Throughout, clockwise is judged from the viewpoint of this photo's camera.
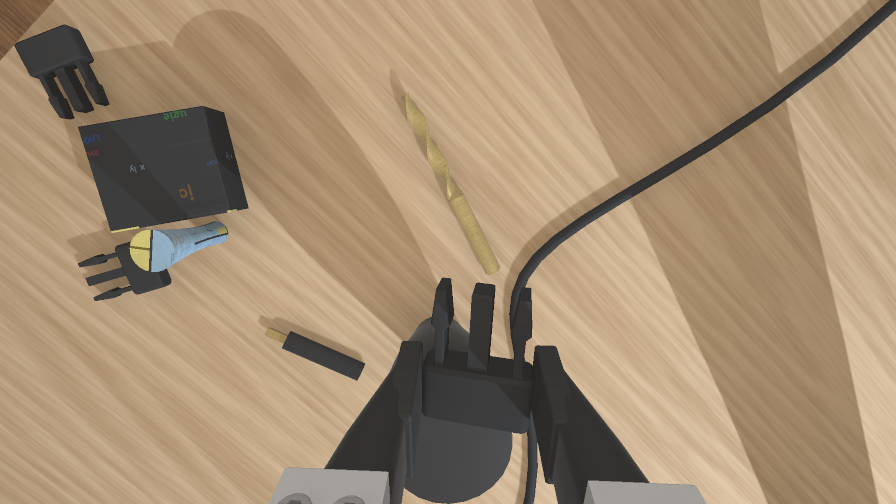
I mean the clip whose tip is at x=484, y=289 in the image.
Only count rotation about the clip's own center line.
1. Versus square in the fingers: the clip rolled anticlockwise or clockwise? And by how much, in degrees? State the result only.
9° clockwise
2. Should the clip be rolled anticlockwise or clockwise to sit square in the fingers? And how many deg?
9° anticlockwise
